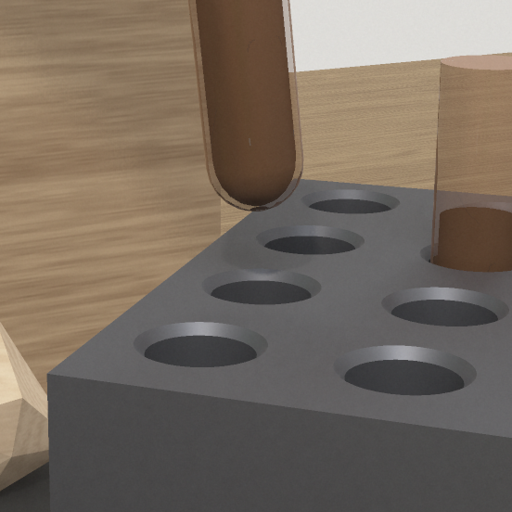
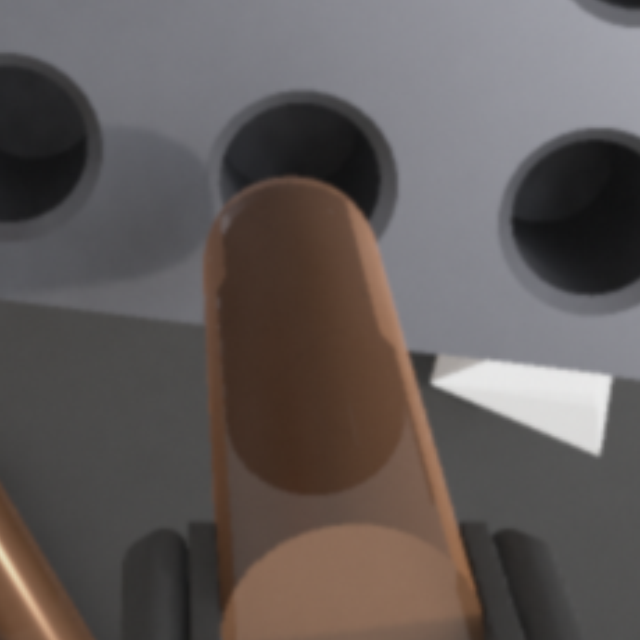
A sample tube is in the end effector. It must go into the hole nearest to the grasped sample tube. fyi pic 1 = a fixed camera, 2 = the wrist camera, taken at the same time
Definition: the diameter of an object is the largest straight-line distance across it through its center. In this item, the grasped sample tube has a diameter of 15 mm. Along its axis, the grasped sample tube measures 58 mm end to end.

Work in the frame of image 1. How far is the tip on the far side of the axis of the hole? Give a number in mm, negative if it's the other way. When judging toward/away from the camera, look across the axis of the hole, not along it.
+2
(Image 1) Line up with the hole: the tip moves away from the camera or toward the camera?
Toward
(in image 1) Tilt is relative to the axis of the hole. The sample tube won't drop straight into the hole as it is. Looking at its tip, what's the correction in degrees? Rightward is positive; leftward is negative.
-6°
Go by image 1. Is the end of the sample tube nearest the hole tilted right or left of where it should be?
right
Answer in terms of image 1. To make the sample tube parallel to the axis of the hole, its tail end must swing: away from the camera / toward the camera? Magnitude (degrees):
0 degrees
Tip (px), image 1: x=259, y=208
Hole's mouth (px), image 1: x=261, y=285
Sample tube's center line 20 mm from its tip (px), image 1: x=246, y=81
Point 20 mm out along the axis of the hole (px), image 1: x=263, y=160
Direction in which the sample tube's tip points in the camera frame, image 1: [0.12, 0.95, 0.28]
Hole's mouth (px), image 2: x=300, y=185
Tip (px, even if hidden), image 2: x=285, y=230
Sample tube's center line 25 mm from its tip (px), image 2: x=306, y=363
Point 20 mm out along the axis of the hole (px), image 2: x=314, y=249
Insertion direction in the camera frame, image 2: [0.02, -0.15, 0.99]
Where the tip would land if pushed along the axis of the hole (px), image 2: x=279, y=194
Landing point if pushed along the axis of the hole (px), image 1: x=257, y=281
